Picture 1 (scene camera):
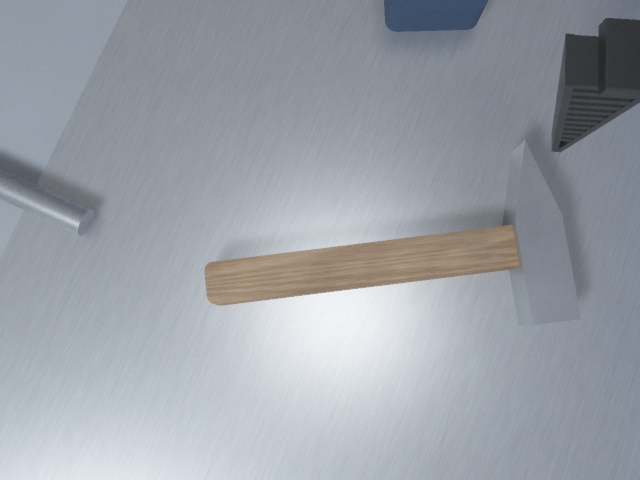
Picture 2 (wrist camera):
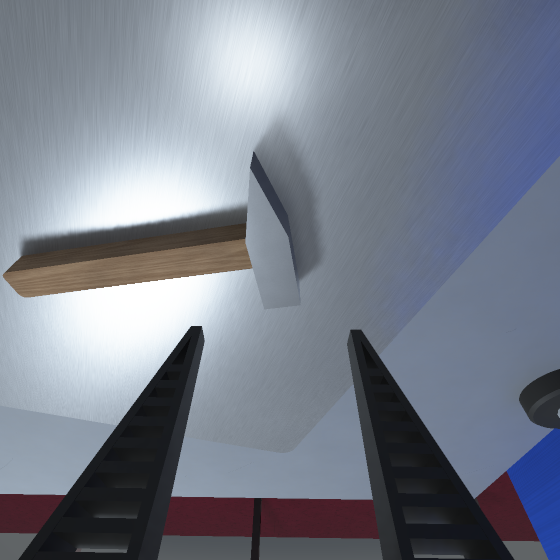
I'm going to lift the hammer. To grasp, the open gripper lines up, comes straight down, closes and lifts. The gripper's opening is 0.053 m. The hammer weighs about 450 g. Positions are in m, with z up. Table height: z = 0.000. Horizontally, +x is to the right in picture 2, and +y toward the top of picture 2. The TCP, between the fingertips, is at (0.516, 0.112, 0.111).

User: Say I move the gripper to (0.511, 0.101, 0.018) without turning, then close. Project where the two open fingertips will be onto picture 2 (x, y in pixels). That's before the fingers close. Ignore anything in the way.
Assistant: (227, 226) and (315, 228)

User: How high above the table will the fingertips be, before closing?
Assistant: 0.018 m

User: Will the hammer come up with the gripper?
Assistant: Yes
